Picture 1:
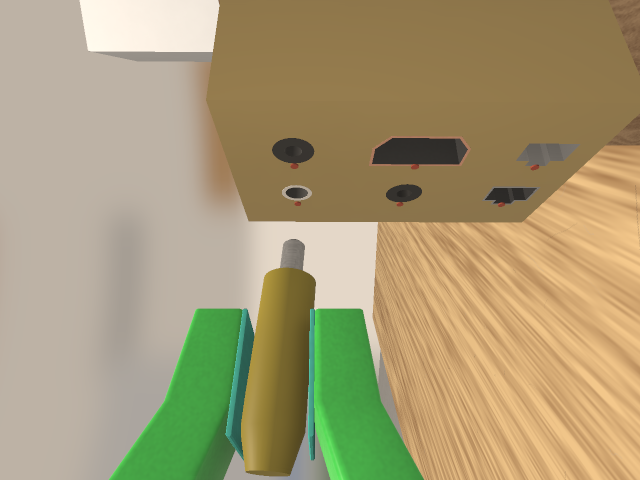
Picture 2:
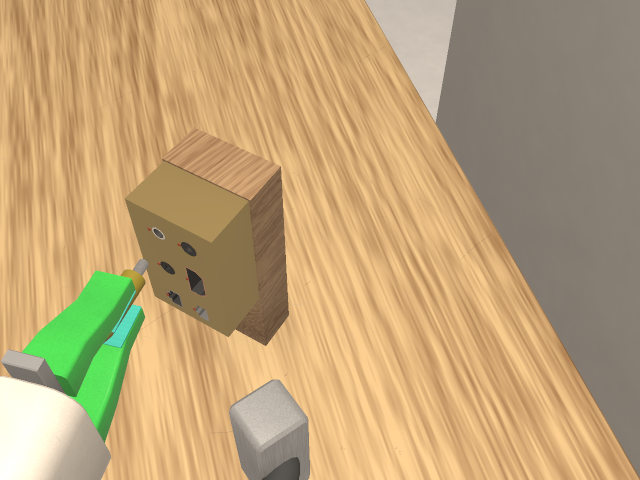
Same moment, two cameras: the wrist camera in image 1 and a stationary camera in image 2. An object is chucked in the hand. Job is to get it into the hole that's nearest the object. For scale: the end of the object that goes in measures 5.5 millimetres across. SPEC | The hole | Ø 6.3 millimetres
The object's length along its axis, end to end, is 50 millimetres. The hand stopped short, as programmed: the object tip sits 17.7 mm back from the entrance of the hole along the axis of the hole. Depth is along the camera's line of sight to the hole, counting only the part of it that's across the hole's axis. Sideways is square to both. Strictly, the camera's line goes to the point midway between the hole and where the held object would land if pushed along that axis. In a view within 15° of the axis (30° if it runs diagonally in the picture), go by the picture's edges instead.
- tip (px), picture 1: [294, 243]
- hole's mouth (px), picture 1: [296, 193]
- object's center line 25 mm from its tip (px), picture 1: [283, 338]
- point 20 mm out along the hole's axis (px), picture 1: [295, 260]
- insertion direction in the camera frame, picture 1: [0.00, -0.92, 0.39]
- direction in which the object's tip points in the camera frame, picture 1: [0.06, -0.81, 0.59]
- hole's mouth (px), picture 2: [158, 233]
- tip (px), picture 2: [144, 261]
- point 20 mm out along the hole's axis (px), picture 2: [132, 260]
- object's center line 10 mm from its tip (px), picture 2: [135, 276]
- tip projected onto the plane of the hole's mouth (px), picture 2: [167, 238]
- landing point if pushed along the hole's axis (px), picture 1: [296, 182]

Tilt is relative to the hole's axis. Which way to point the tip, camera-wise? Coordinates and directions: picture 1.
Toward the camera.

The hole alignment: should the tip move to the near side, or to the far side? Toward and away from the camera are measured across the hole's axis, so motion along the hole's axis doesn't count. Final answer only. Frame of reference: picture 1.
far side

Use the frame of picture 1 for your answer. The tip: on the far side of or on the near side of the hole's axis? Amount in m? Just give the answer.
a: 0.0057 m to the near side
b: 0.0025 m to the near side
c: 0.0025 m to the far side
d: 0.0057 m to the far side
a

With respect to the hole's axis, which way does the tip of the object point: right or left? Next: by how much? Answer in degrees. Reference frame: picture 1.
4.0° right

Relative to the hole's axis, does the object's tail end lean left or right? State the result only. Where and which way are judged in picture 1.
left
